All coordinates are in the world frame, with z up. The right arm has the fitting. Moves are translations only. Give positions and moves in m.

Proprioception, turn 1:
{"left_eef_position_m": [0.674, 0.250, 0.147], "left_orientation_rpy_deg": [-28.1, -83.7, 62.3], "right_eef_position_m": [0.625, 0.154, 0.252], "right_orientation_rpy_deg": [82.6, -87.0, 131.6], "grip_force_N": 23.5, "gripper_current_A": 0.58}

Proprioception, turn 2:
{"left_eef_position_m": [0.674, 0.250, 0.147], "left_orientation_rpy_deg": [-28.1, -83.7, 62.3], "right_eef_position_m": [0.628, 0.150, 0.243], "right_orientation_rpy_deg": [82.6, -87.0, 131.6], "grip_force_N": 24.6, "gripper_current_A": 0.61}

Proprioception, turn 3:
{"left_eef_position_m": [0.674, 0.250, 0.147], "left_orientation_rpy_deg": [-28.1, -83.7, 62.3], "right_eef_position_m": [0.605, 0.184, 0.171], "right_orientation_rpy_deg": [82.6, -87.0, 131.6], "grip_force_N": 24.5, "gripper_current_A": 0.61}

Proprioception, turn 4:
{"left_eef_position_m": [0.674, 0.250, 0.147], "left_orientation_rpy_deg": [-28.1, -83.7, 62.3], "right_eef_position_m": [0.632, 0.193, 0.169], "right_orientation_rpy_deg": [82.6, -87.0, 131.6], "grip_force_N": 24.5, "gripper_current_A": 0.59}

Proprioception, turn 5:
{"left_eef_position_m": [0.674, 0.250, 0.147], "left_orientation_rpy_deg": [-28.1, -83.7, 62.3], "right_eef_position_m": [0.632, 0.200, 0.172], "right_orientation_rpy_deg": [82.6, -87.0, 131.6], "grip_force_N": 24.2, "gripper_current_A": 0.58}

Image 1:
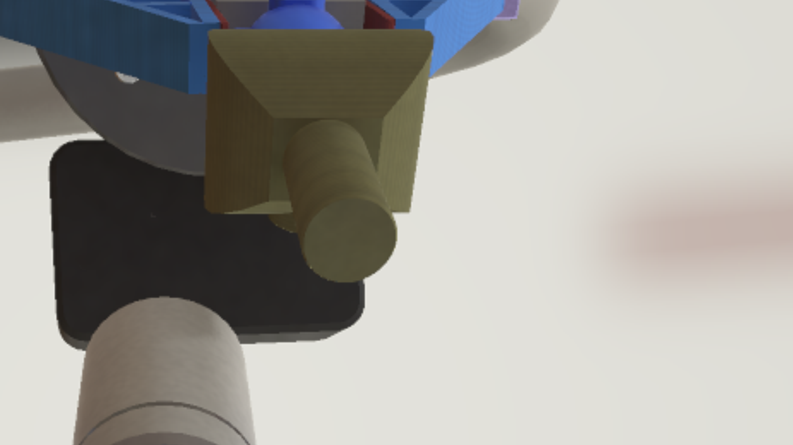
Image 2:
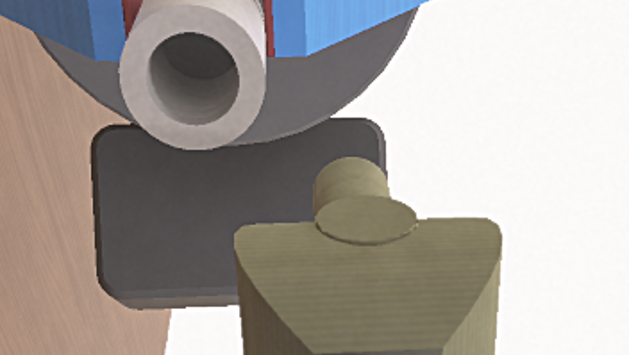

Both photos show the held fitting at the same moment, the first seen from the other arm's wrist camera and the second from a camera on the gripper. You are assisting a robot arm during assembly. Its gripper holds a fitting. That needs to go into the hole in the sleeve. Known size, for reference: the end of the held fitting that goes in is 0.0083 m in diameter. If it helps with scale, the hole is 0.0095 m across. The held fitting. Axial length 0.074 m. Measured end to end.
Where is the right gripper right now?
[0.632, 0.200, 0.172]
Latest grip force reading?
24.2 N
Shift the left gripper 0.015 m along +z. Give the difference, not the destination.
[0.000, 0.000, 0.015]
